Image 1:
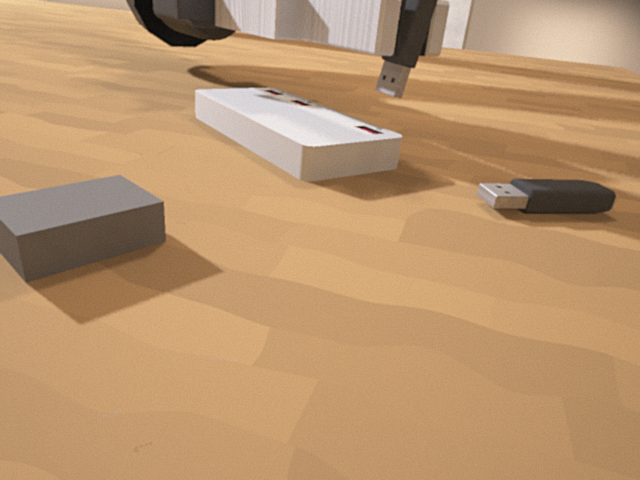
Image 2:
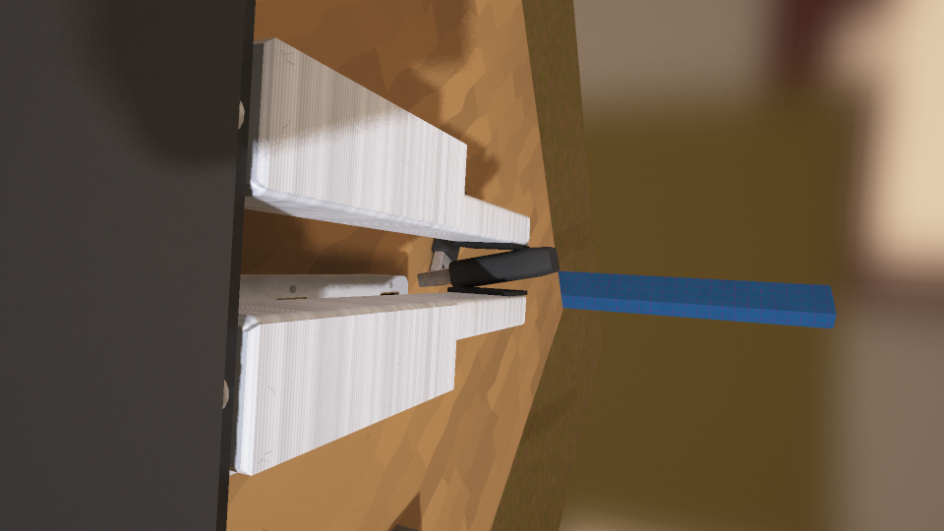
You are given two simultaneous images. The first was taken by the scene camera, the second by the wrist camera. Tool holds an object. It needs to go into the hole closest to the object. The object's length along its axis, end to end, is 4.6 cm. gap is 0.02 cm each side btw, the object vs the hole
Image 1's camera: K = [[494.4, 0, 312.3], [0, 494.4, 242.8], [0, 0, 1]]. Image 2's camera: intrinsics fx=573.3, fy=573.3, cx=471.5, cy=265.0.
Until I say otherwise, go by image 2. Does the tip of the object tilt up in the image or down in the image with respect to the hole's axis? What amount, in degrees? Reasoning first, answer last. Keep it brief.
Tip at (425, 280)
30 mm back along its center line: (507, 266)
If it were straight, that would be at (507, 285)
The difference has a component of 19.0 px up in the image
At about 3.07 px/mm, that's 19.0 / 3.07 = 6.2 mm
Its back end leans asin(6.2 / 30) = 12° that way, so its tip points down in the image
Answer: down, 12°

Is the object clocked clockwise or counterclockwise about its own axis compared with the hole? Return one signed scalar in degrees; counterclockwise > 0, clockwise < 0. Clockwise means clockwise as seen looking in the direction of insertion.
-1
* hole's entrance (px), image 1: (368, 129)
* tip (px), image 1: (387, 94)
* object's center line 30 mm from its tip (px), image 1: (413, 15)
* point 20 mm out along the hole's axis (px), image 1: (375, 78)
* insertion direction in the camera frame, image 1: [-0.08, 0.89, 0.45]
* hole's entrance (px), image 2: (389, 300)
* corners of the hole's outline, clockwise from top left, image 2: (380, 293), (398, 292), (397, 306), (379, 308)
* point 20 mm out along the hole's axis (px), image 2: (440, 304)
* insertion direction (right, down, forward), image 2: [-0.92, -0.05, 0.38]
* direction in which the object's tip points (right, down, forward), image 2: [-0.93, 0.16, 0.34]
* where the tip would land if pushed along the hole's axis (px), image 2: (390, 278)
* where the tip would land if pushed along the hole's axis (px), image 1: (382, 128)
